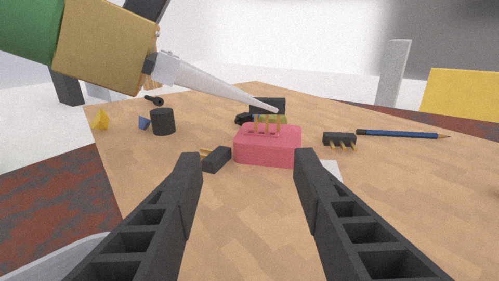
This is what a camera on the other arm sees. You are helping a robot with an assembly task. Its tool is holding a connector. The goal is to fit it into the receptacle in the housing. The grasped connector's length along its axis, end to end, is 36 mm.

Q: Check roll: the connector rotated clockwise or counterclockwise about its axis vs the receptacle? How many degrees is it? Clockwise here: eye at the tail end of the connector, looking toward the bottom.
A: counterclockwise, 6 degrees

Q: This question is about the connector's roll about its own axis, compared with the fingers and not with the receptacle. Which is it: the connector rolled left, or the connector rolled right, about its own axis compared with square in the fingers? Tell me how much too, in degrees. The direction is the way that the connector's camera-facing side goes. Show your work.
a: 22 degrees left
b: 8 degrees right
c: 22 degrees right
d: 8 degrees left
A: Across its bottom, its midline runs from (254, 131) to (279, 132)
Square in the fingers, that would run from (254, 133) to (278, 130)
So it's rolled about 22° left
So: a

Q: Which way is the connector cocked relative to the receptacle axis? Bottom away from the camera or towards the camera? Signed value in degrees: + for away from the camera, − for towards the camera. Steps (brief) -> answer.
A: If it were straight, the connector would be seen about 67° from end-on
It's seen about 70° from end-on
Its tail end leans 70 - 67 = 3° away from the camera, so its bottom points towards the camera
So: -3

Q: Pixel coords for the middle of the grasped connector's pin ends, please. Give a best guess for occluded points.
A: (266, 131)

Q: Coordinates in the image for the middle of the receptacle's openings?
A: (261, 132)

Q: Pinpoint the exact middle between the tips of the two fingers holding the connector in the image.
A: (272, 107)

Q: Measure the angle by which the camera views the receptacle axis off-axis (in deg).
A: 67 degrees

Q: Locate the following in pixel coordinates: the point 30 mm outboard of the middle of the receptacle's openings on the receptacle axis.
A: (262, 106)

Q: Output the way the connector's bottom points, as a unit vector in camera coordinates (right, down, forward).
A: [0.01, 0.93, 0.37]

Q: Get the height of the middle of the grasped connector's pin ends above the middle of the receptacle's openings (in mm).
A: 3.0 mm

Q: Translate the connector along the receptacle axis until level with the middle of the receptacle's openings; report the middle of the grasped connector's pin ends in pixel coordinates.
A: (266, 134)

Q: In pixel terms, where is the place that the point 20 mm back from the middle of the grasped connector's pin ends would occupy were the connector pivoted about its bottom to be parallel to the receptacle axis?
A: (267, 114)

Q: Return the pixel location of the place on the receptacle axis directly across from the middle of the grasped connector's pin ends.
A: (261, 129)
